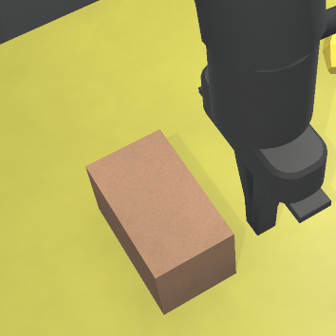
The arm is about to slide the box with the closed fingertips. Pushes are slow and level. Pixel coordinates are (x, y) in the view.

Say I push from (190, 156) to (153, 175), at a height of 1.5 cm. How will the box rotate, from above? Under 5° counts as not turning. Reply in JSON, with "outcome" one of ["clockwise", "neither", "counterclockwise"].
{"outcome": "counterclockwise"}
